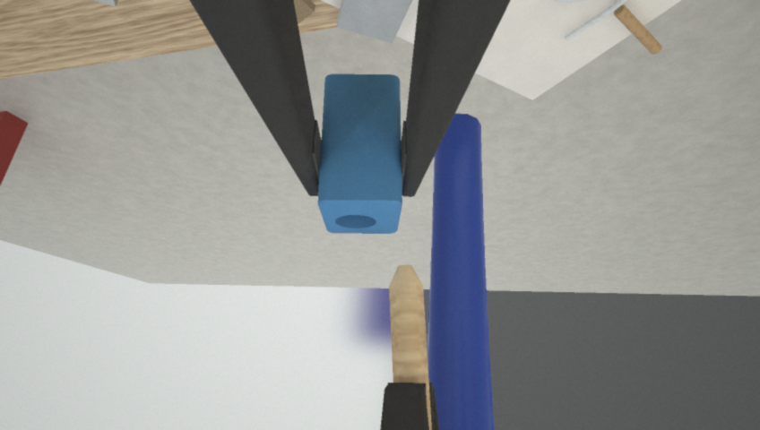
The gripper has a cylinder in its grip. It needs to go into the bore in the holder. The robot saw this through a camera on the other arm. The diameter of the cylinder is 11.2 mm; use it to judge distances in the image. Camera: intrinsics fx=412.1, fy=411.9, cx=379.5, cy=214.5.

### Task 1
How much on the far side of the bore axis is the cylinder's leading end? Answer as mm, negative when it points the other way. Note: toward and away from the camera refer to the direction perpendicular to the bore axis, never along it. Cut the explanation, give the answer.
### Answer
7.6
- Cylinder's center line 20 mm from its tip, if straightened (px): [406, 327]
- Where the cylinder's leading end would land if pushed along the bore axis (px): [404, 229]
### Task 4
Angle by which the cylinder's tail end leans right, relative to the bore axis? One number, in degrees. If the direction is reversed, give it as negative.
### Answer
2.3
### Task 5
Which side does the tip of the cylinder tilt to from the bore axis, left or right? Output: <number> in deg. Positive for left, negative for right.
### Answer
2.3
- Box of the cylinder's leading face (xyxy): [398, 264, 411, 266]
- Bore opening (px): [355, 221]
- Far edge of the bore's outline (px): [356, 228]
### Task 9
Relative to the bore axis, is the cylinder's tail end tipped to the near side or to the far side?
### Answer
Far side
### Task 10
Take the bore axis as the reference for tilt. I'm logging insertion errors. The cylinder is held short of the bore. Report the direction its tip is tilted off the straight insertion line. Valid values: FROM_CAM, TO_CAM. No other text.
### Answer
TO_CAM
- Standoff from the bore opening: 12.8 mm
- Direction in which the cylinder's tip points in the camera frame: [-0.04, -0.98, 0.21]
